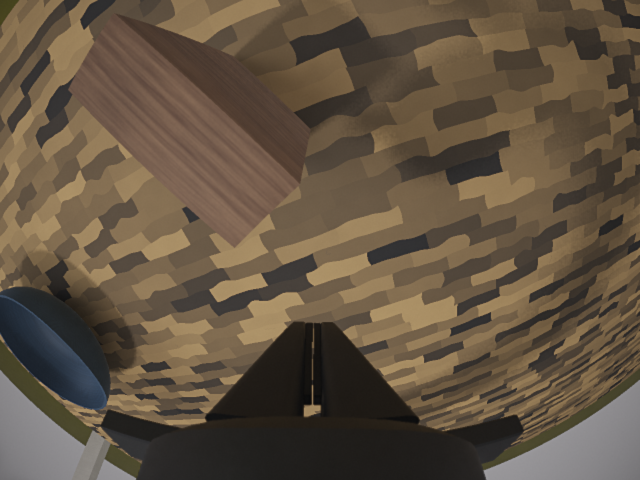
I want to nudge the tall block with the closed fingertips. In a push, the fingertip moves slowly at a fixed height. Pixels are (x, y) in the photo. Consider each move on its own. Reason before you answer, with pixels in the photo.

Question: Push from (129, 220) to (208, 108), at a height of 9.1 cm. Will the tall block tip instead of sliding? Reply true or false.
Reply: Center of mass: (231, 110)
The push is 9.1 cm up, and the edge of the base is 1.2 cm past the center of mass.
Tipping takes table friction over about 0.1, and most tables have more.
Answer: true

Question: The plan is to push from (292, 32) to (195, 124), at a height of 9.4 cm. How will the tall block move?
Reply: Center of mass: (231, 110)
The push is 9.4 cm up, and the edge of the base is 1.2 cm past the center of mass.
Tipping takes table friction over about 0.1, and most tables have more.
Answer: It starts to tip over.
